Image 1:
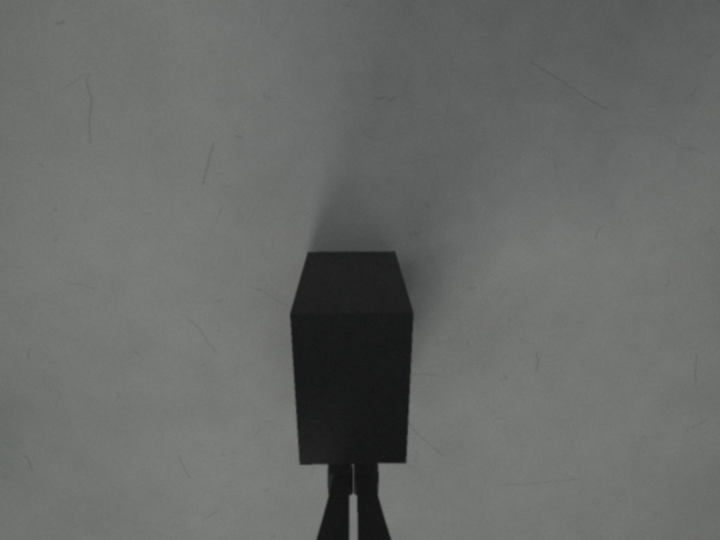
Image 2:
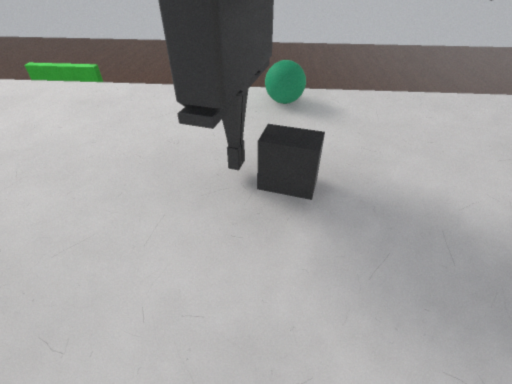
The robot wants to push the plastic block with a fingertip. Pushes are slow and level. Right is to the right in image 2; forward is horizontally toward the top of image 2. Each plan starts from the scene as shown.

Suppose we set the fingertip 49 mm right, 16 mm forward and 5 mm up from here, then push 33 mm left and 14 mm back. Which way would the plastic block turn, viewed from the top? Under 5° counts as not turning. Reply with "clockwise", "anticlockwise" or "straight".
anticlockwise

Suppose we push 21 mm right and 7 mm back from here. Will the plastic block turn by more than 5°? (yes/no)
no

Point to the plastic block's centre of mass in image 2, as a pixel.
[289, 161]
